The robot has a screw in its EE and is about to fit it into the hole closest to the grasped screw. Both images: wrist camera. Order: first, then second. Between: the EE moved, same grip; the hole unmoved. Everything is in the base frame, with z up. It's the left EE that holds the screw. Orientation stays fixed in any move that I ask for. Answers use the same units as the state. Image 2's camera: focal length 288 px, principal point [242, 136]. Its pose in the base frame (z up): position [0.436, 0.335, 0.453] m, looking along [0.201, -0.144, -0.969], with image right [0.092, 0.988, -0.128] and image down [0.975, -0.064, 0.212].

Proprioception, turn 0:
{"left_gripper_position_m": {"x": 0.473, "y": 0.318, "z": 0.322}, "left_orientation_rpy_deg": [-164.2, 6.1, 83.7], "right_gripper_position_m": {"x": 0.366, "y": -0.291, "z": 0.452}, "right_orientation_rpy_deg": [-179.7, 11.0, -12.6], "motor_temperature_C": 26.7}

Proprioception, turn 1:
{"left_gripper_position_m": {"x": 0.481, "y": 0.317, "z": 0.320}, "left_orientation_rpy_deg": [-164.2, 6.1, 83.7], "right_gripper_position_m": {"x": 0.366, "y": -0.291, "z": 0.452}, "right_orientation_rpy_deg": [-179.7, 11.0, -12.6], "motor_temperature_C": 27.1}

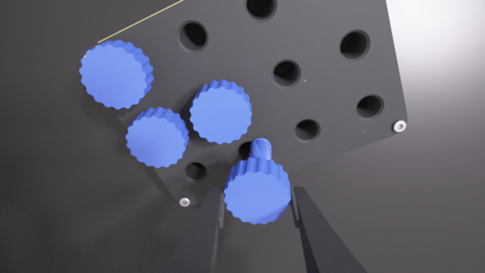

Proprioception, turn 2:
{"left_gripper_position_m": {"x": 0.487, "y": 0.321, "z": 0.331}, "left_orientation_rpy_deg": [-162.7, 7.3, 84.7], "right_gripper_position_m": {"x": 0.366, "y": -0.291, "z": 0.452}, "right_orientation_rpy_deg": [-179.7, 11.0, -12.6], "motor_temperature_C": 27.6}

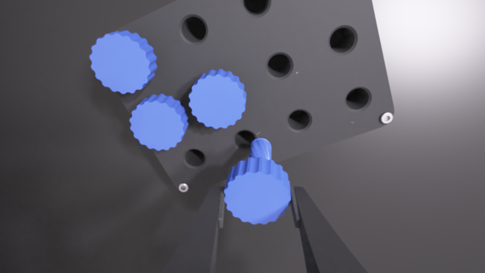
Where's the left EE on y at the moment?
0.321
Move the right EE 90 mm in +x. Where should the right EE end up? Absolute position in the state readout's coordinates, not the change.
{"x": 0.456, "y": -0.291, "z": 0.452}
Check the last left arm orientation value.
[-162.7, 7.3, 84.7]
